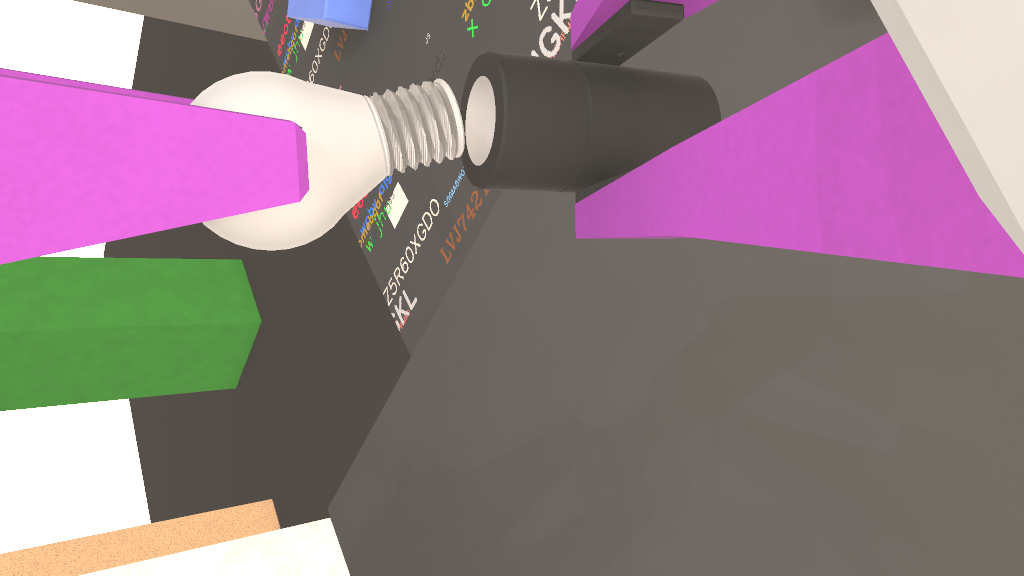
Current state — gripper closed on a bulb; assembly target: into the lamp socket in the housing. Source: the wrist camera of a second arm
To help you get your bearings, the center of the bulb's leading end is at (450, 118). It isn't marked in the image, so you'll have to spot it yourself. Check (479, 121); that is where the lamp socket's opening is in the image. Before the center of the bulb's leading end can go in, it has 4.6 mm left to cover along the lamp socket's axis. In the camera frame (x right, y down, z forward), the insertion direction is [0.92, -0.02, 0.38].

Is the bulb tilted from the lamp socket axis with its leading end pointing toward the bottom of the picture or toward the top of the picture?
up

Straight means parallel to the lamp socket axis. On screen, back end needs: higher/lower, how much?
Higher, 16.9°
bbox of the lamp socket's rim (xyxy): [465, 76, 495, 165]
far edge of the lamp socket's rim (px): (465, 120)
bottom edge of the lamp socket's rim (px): (476, 165)
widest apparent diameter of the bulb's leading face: 81 px
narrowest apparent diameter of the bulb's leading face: 21 px
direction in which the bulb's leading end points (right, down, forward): [0.91, -0.30, 0.29]
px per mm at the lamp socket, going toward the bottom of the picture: 6.8
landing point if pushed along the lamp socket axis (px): (480, 120)
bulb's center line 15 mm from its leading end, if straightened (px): (347, 110)
